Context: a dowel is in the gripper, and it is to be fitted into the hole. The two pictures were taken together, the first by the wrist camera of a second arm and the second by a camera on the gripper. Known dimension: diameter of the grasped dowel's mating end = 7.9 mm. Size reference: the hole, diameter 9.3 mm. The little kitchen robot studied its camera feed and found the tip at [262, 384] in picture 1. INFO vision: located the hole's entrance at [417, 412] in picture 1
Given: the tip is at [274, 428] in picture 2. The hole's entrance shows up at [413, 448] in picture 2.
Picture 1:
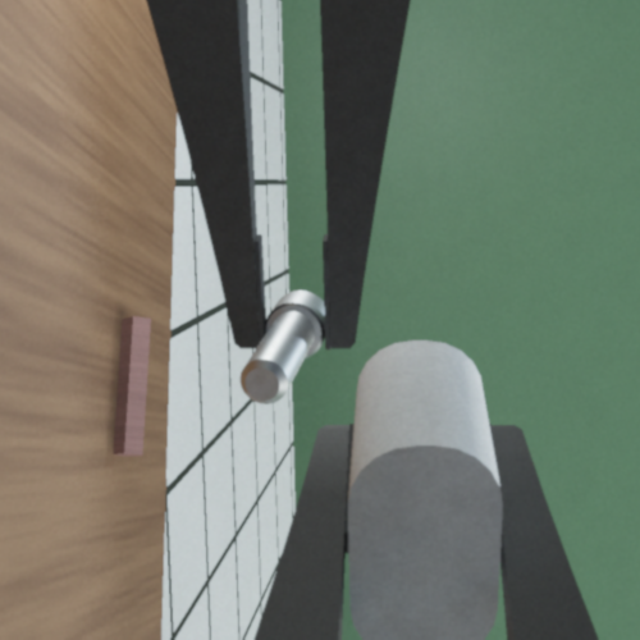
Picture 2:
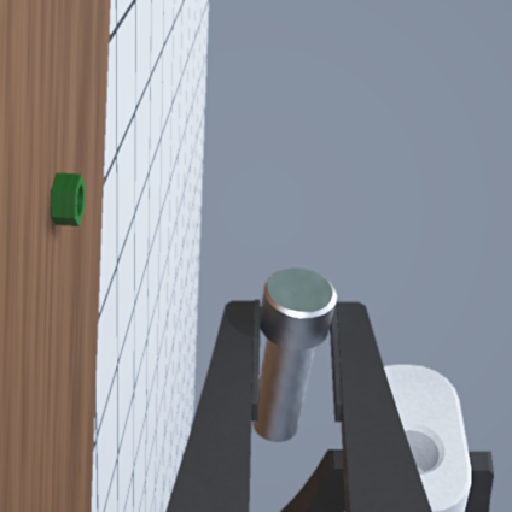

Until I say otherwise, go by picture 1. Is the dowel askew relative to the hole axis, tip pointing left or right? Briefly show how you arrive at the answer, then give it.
Tip at [262, 384]
30 mm back along its center line: [300, 321]
If it were straight, that would be at [281, 313]
The difference has a component of 19.3 px right
At about 5.4 px/mm, that's 19.3 / 5.4 = 3.6 mm
Its rear end leans asin(3.6 / 30) = 7° that way, so its tip points left
=> left
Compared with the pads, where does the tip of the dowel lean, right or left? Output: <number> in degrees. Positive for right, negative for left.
-7
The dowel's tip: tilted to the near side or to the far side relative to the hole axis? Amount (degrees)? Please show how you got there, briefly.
Tip at [262, 384]
30 mm back along its center line: [300, 321]
If it were straight, that would be at [281, 313]
The difference has a component of 5.2 px to the far side
At about 4.97 px/mm, that's 5.2 / 4.97 = 1.0 mm
Its rear end leans asin(1.0 / 30) = 2° that way, so its tip points to the near side
=> 2 deg to the near side
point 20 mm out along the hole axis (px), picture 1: [415, 358]
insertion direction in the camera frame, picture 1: [0.00, 0.38, -0.93]
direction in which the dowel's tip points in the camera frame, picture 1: [-0.11, 0.33, -0.94]
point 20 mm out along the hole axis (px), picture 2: [425, 374]
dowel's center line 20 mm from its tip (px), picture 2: [290, 345]
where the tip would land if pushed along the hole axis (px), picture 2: [274, 453]
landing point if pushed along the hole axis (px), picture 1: [256, 404]
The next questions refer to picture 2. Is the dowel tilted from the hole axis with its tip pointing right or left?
left
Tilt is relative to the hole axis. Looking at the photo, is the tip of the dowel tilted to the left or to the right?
To the left.
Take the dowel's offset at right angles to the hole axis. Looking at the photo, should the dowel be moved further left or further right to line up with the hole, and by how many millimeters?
Further right, 24.2 mm
